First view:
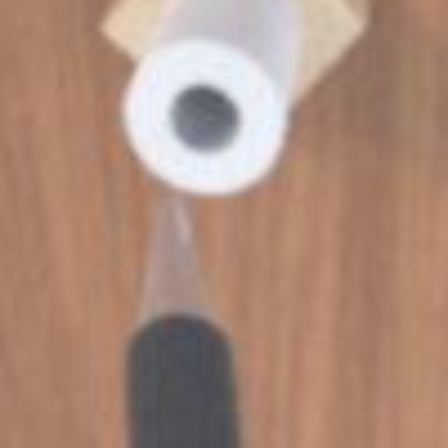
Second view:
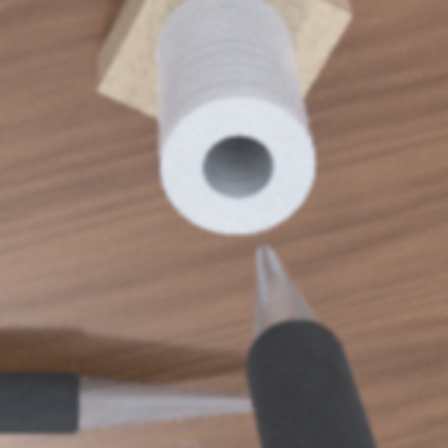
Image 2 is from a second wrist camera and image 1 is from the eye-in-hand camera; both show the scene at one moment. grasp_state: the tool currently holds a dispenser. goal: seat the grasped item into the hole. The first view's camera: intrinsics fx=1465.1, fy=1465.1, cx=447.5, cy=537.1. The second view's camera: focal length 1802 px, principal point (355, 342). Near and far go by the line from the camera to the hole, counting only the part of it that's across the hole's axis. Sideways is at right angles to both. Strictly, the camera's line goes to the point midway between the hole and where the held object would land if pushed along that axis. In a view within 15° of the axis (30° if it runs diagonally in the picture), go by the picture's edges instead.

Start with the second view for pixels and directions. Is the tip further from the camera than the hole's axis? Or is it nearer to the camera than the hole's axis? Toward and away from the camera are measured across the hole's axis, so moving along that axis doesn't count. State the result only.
Further

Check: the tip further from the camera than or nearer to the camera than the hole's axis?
Further

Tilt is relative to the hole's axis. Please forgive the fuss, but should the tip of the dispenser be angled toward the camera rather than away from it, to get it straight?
Yes

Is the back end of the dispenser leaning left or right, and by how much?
Right, 3°
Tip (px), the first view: (169, 195)
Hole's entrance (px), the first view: (204, 119)
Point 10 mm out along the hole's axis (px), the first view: (195, 148)
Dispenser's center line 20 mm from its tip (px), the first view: (174, 279)
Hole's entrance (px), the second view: (238, 167)
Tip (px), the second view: (264, 252)
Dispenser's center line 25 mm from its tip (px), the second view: (285, 326)
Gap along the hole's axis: 20.9 mm
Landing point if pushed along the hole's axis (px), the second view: (254, 176)
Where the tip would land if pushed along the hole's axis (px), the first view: (190, 132)

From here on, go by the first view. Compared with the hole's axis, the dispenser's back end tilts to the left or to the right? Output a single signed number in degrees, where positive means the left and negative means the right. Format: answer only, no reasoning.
-10

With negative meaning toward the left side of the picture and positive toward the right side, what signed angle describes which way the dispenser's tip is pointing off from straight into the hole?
-10°
